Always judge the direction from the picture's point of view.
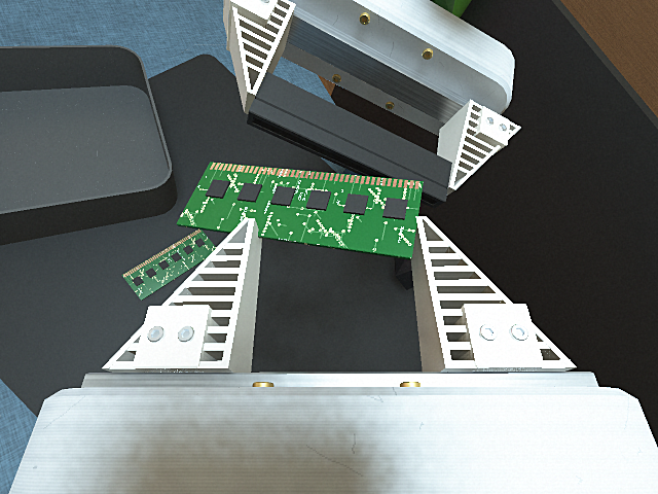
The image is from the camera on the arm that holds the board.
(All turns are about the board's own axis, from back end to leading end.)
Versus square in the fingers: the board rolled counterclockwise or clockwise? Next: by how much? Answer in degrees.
counterclockwise, 7.3 degrees

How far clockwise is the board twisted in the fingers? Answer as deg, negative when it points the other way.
-7.3
